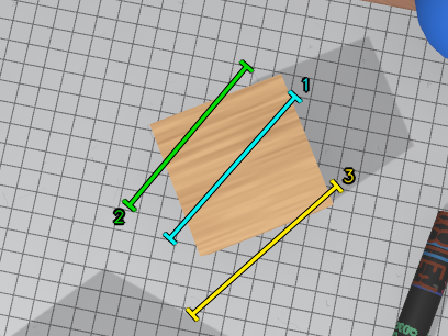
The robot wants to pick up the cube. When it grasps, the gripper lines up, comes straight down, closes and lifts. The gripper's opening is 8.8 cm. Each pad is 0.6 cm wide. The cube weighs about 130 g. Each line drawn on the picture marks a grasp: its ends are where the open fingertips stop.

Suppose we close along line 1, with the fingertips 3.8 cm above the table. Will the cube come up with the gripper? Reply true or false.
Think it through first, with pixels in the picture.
Open fingertips: (169, 238) and (295, 96)
Way in: clear.
The fingers overlap it by 2.2 cm from their tips.
Width at the pads: 7.0 cm
Once gripped, the pads press on it about 25° from head-on.
Weight: about 130 g
Center of mass: (241, 172), 0.4 cm horizontally from the middle of where it's gripped
The pads can hold that.
Answer: true
